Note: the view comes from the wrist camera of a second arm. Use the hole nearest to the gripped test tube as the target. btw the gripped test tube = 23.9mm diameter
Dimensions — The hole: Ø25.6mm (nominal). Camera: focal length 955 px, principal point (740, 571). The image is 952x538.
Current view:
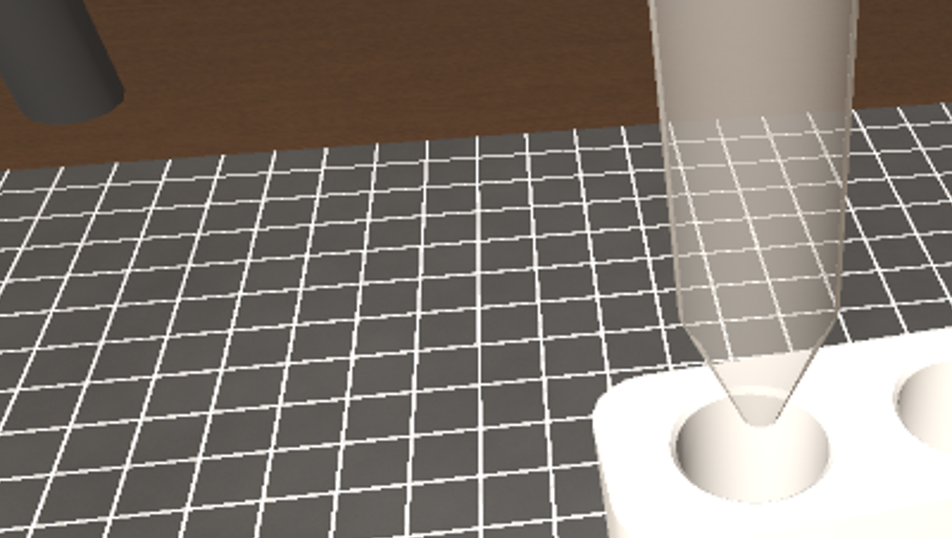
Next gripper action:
Swing the gripped test tube's tail end 2° to the right, pivoting on its tip. Shift the gripped test tube 1.1 mm to the left and 3.5 mm toward the viewer. Then push it straight in.
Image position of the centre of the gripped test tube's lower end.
(760, 415)
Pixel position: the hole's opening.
(753, 441)
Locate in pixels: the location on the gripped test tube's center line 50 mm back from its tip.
(755, 111)
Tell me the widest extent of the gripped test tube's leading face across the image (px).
36 px
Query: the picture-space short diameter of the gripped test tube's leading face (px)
24 px
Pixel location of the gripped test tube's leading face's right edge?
(778, 415)
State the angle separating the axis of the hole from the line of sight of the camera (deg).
46°
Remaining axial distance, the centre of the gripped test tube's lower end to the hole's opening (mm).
2.6 mm
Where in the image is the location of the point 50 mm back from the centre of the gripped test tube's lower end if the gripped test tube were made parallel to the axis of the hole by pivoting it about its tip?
(772, 113)
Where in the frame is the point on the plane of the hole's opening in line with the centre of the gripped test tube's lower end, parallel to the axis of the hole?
(759, 426)
